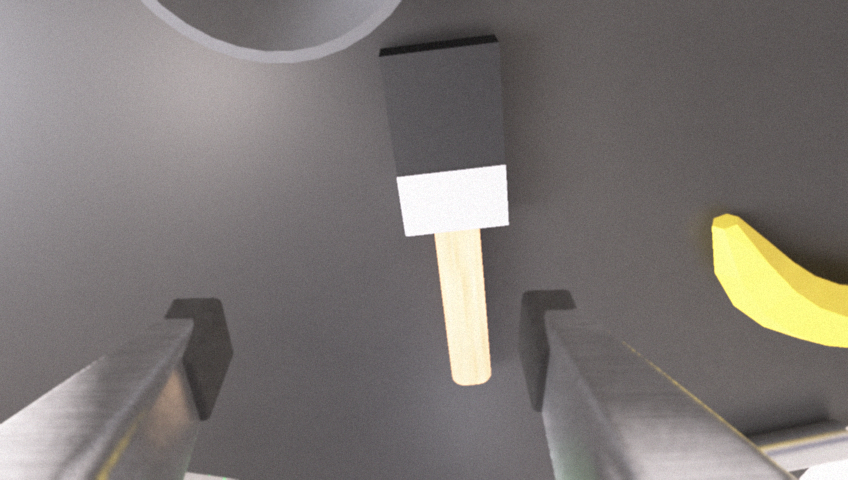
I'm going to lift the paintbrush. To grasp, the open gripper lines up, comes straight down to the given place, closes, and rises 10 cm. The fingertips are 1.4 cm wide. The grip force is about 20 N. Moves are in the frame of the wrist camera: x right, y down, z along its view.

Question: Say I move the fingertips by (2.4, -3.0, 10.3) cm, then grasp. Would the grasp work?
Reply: Yes
